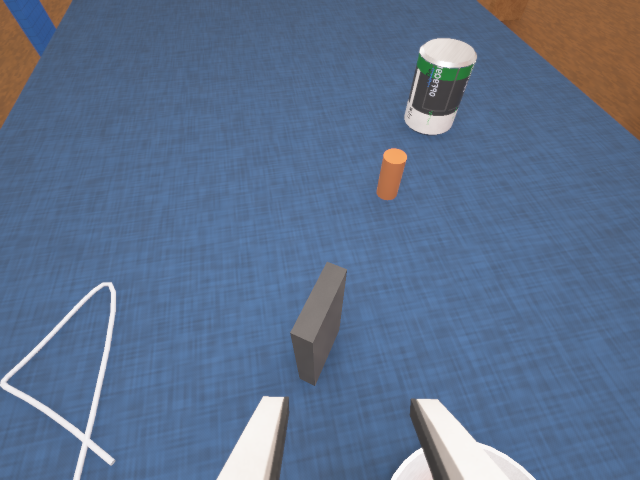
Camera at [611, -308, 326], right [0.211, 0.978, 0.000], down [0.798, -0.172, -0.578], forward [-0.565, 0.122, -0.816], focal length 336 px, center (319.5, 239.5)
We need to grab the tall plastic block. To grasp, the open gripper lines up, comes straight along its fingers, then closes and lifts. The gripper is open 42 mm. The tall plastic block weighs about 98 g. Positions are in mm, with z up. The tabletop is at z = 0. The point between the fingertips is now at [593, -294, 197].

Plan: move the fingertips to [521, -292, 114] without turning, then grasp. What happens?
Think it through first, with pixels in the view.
Open fingertips: [283, 310] and [346, 311]
Their height above the table: 114 mm
Way in: clear.
The fingers overlap it by 12 mm from their tips.
Width at the pads: 22 mm
Once gripped, the pads press on it head-on.
Weight: about 98 g
Center of mass: [320, 331]
The pads can hold that.
Answer: It's held firmly, and lifts cleanly.
